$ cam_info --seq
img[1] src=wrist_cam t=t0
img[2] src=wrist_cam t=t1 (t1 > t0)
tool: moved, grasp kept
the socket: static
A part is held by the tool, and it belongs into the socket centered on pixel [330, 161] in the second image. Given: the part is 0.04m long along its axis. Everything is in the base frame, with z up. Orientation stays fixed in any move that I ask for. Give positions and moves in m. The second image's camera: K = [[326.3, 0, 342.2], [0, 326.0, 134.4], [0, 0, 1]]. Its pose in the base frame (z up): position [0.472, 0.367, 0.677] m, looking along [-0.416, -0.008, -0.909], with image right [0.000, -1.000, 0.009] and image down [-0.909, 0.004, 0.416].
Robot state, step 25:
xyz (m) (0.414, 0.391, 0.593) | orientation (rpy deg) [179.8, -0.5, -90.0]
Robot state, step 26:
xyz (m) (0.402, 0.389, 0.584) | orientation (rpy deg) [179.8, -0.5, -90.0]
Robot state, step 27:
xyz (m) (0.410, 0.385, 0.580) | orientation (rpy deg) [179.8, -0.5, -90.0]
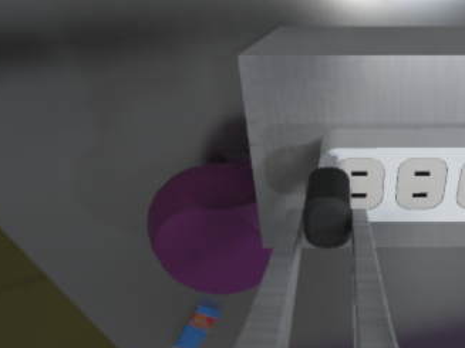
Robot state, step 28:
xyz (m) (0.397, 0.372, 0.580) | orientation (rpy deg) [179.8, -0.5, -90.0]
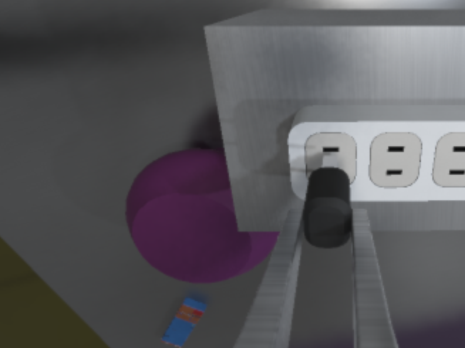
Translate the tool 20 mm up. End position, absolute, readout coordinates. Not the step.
(0.397, 0.372, 0.600)
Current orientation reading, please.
[179.8, -0.5, -90.0]
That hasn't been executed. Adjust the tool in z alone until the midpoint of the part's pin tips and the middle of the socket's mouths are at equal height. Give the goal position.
(0.397, 0.372, 0.573)
